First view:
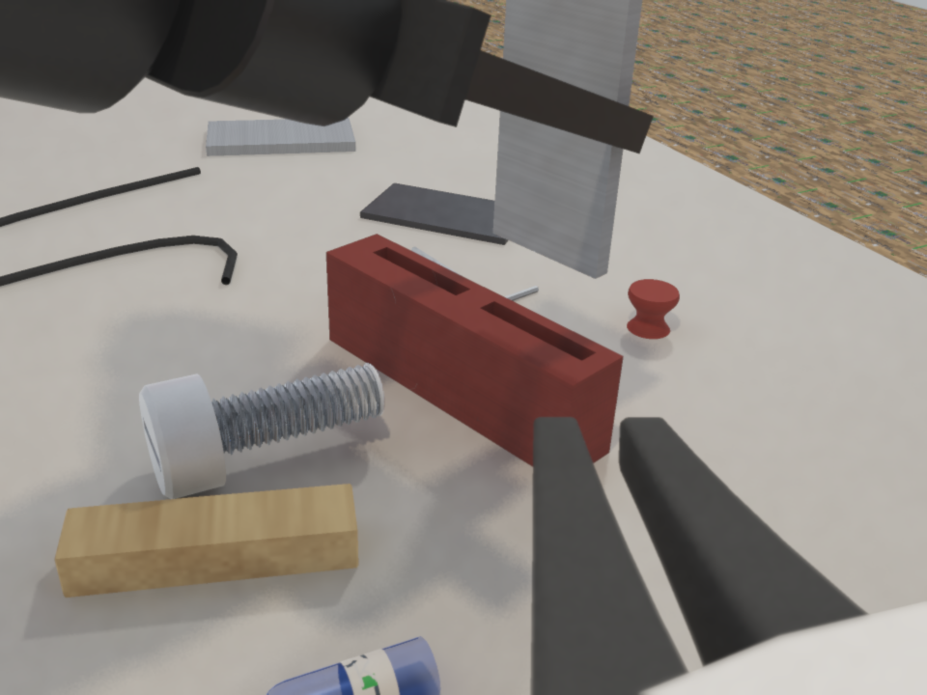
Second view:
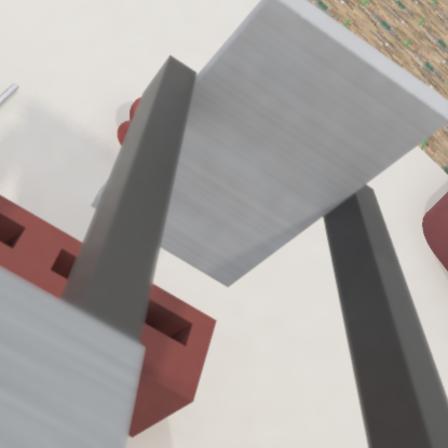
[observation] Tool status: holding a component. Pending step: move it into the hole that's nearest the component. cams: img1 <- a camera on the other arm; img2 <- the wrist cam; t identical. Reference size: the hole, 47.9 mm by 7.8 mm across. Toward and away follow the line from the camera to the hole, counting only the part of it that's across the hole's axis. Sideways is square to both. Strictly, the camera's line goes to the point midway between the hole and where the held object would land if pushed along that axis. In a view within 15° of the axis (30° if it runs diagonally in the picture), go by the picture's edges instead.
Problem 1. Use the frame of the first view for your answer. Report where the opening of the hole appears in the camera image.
(535, 329)

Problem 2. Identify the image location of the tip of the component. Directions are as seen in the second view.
(164, 239)

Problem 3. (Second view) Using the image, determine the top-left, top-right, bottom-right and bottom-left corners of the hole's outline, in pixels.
(61, 248), (192, 323), (185, 346), (50, 269)

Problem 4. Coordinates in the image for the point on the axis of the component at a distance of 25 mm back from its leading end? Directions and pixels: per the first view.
(554, 184)

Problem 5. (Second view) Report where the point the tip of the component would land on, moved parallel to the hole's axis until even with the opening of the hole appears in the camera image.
(124, 276)

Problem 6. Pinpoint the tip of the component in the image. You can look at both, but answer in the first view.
(548, 253)

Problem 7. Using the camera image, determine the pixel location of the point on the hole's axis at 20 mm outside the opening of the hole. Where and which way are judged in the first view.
(540, 279)

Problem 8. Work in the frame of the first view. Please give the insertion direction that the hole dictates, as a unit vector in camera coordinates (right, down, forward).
[-0.04, 0.85, 0.52]

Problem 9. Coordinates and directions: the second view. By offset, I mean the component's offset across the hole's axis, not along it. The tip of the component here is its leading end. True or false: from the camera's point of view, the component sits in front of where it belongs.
False

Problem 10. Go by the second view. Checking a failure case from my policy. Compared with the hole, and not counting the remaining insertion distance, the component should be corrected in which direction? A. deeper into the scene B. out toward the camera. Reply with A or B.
B

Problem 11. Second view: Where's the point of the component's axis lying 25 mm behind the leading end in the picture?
(207, 198)

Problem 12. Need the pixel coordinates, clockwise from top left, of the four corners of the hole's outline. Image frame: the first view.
(479, 307), (494, 301), (596, 352), (581, 360)

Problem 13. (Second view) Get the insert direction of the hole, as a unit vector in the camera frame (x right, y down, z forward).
[-0.54, 0.59, 0.60]

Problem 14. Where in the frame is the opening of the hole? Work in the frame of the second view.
(124, 297)

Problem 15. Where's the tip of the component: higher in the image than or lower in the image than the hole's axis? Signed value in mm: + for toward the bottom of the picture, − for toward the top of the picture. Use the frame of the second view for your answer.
-4.8

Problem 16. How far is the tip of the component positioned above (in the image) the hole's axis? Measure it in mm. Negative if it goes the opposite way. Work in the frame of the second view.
4.8

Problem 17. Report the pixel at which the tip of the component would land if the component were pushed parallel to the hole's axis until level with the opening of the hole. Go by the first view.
(541, 320)

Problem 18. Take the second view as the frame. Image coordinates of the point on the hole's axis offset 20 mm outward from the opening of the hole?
(153, 271)

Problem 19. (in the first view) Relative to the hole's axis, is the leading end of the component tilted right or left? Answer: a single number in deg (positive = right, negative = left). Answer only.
0

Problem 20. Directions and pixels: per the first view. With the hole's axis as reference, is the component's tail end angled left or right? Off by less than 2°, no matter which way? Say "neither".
neither
